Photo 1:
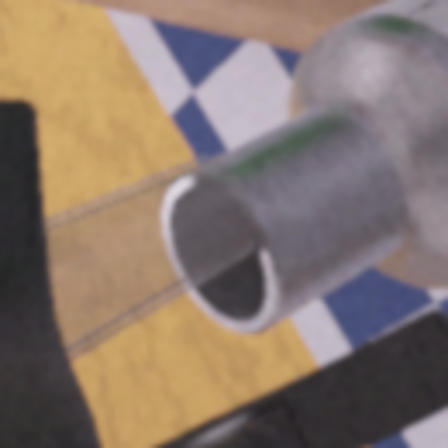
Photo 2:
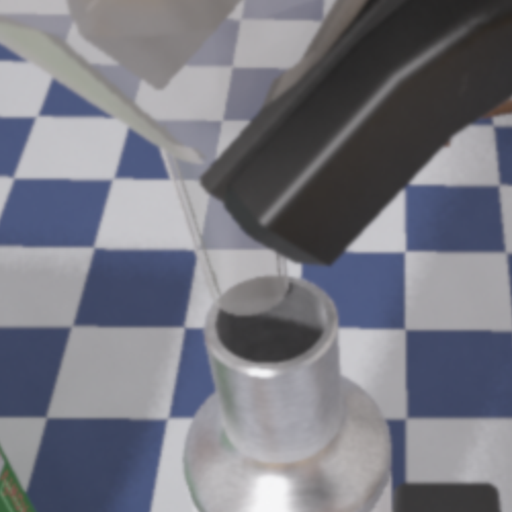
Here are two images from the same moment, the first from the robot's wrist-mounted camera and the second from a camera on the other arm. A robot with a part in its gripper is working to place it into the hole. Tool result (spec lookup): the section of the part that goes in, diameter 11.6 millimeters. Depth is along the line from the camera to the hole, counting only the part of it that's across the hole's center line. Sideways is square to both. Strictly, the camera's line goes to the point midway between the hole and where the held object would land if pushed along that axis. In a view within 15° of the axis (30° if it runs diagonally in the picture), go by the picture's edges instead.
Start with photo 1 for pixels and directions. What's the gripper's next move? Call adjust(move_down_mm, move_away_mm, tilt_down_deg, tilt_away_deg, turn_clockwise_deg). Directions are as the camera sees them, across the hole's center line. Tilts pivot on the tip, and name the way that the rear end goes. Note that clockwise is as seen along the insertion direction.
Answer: adjust(3.4, 5.0, 1, -3, 0)
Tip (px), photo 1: (222, 205)
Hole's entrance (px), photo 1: (216, 254)
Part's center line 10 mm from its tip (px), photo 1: (137, 247)
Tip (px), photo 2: (248, 284)
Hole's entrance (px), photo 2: (271, 320)
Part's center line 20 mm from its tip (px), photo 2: (222, 158)
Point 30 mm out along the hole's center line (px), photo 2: (243, 108)
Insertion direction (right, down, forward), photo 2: [-0.05, 0.65, 0.76]
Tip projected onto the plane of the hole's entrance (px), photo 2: (249, 287)
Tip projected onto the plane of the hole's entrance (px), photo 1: (225, 203)
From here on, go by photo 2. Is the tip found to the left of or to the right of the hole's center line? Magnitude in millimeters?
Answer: 1.9 mm left
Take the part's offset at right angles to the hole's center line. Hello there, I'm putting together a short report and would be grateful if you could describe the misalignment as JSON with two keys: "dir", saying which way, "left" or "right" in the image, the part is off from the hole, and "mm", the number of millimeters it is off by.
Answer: {"dir": "left", "mm": 1.9}
